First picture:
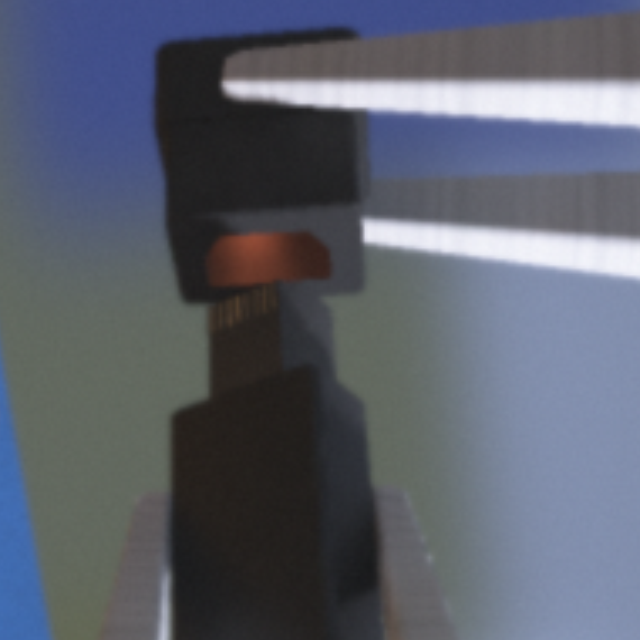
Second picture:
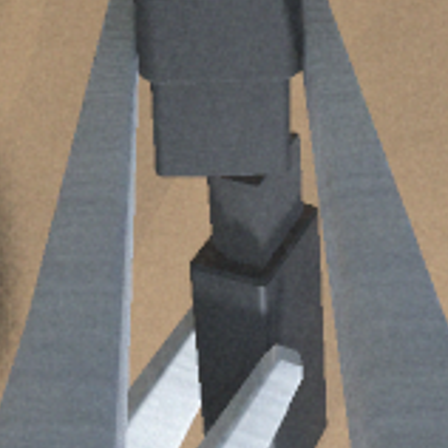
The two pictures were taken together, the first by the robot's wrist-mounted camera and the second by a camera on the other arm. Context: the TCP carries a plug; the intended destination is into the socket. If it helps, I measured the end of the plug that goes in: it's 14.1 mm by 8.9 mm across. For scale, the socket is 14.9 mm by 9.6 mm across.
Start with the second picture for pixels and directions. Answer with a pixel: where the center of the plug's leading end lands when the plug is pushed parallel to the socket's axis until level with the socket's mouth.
(249, 124)
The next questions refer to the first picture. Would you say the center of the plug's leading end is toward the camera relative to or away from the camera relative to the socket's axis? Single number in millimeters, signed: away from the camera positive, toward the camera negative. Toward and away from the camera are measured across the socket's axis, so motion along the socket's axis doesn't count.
+4
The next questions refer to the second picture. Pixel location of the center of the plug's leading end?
(250, 151)
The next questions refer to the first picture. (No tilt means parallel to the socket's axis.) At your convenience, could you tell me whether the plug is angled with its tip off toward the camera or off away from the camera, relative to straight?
Toward
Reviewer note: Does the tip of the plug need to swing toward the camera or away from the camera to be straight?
The tip needs to swing 2° away from the camera.
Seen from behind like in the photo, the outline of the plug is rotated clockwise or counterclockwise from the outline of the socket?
counterclockwise
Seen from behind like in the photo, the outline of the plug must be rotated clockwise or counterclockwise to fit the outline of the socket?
clockwise
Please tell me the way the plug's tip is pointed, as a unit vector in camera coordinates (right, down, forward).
[-0.02, -0.86, 0.52]
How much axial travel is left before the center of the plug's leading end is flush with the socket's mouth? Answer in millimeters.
4 mm
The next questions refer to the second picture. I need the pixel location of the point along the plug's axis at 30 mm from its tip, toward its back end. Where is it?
(261, 326)
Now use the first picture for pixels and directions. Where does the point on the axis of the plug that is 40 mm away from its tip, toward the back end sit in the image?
(276, 622)
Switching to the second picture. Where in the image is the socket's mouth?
(221, 129)
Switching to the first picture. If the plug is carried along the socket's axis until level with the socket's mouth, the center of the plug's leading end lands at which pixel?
(261, 279)
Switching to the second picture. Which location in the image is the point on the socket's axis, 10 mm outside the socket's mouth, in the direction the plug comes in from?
(222, 191)
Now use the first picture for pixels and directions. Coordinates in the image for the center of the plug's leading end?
(262, 308)
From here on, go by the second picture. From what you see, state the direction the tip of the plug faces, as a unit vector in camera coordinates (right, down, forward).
[-0.07, -0.93, -0.37]
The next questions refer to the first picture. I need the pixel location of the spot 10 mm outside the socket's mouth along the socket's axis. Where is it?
(270, 327)
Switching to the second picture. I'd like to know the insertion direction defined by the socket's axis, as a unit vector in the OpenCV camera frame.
[-0.04, -0.92, -0.38]
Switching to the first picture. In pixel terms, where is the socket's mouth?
(267, 258)
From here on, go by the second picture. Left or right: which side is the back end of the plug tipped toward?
Right
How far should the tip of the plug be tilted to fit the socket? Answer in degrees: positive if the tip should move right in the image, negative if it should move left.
+2°
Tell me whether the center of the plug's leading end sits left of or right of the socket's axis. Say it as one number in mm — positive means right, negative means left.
+4
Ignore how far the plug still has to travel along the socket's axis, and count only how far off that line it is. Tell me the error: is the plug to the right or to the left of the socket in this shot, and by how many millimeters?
To the right, 4 millimeters
